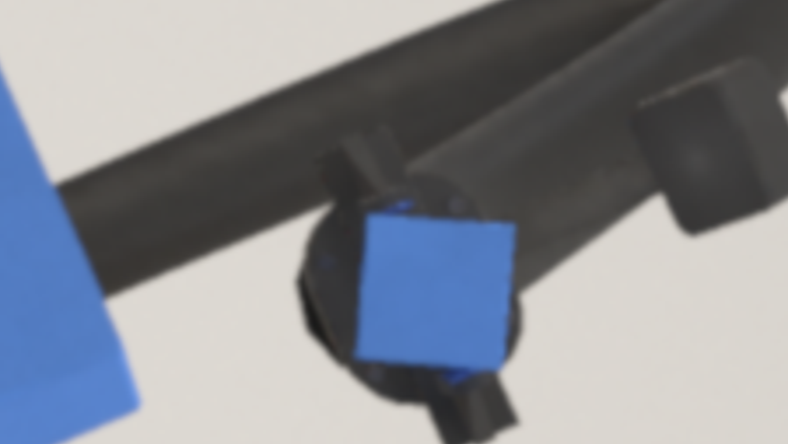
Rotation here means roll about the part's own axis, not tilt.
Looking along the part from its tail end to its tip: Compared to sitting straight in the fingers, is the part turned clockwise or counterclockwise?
Counterclockwise
